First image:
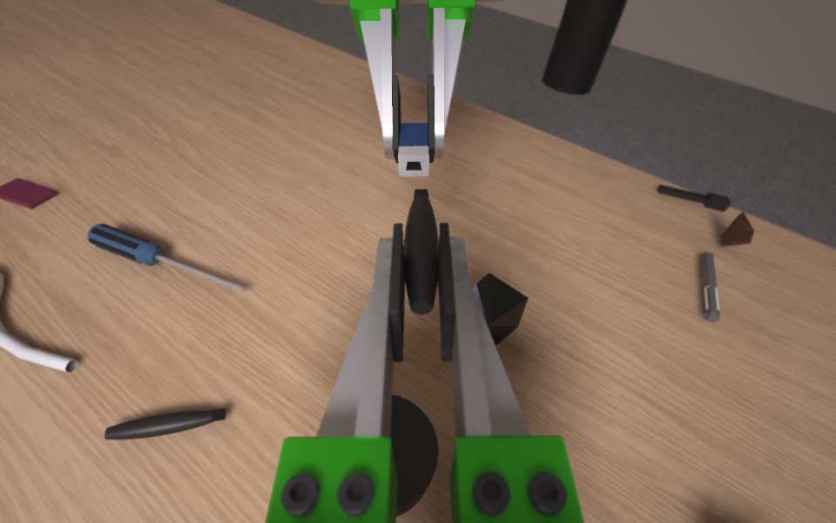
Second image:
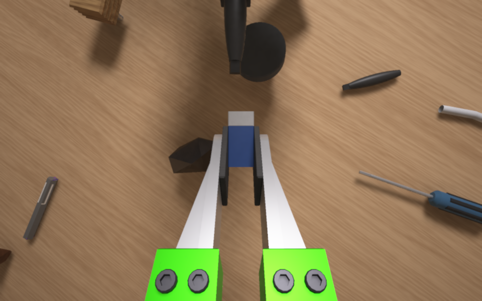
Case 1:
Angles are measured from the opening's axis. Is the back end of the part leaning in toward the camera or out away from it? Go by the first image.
toward
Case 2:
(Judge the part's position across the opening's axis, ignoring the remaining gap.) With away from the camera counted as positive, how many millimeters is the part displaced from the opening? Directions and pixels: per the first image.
-1 mm
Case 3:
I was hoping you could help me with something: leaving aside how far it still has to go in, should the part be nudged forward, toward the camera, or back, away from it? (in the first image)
back
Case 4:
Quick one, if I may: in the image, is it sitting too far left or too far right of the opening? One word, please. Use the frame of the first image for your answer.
right
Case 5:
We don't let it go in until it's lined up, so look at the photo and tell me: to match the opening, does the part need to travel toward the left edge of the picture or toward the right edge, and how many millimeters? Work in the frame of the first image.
Toward the left edge, 3 mm
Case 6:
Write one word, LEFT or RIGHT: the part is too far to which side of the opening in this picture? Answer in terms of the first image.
RIGHT
